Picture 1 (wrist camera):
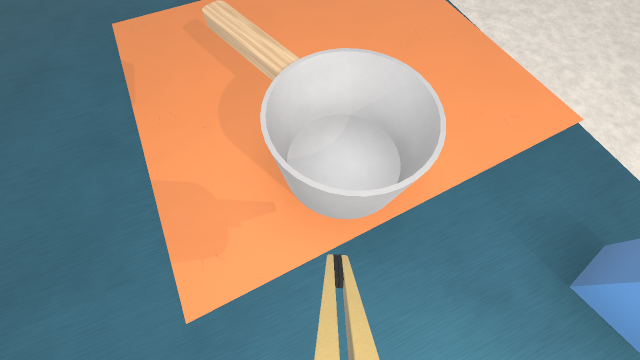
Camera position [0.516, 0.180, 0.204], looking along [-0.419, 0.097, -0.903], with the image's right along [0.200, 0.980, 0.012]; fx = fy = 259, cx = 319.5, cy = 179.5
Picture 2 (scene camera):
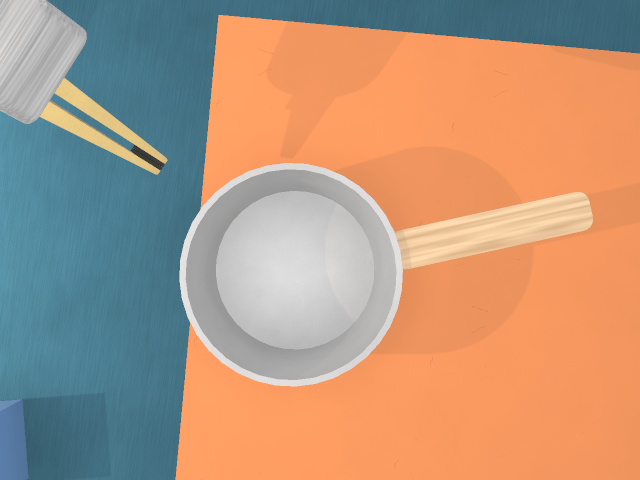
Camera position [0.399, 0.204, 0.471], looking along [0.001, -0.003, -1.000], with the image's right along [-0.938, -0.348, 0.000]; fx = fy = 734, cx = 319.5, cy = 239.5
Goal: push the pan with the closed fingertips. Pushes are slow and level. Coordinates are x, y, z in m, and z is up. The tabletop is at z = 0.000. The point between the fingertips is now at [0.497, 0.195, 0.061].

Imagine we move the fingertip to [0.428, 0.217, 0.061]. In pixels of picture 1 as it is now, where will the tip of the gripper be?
[344, 144]

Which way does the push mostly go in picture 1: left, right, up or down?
up

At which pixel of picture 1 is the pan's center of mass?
[340, 139]

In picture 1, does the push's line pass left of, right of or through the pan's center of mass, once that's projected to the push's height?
Through it

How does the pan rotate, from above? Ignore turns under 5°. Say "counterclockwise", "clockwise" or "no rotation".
no rotation
